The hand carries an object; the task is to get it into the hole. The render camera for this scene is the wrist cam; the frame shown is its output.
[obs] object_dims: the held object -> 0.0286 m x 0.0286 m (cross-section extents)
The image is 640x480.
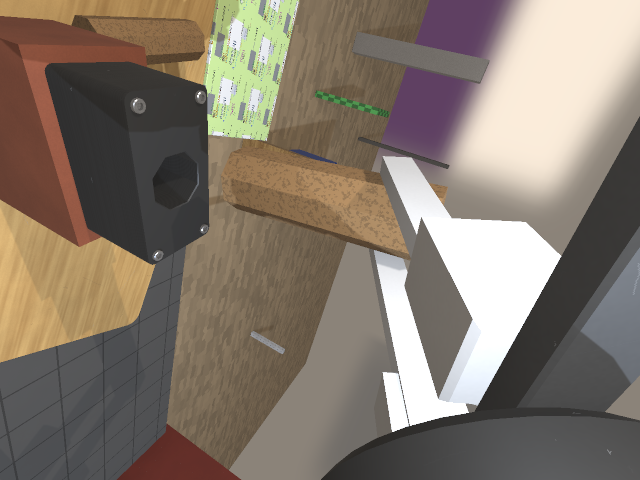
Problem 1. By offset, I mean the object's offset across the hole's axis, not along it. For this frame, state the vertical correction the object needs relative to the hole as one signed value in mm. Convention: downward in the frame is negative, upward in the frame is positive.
-14 mm
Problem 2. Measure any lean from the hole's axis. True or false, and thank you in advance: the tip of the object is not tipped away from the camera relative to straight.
False
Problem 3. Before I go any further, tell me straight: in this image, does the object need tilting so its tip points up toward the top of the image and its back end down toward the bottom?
Yes
